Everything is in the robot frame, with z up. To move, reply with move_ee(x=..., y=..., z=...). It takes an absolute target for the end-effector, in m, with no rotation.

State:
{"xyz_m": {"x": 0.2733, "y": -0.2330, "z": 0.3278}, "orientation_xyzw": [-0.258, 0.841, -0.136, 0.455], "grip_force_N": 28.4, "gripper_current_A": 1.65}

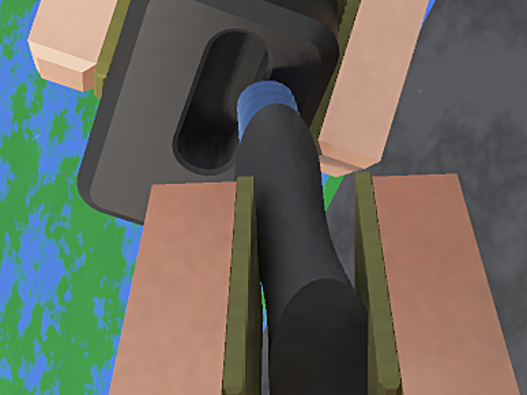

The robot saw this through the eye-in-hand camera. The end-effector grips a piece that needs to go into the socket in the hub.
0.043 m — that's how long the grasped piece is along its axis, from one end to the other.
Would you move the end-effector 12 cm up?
move_ee(x=0.2733, y=-0.2330, z=0.4478)
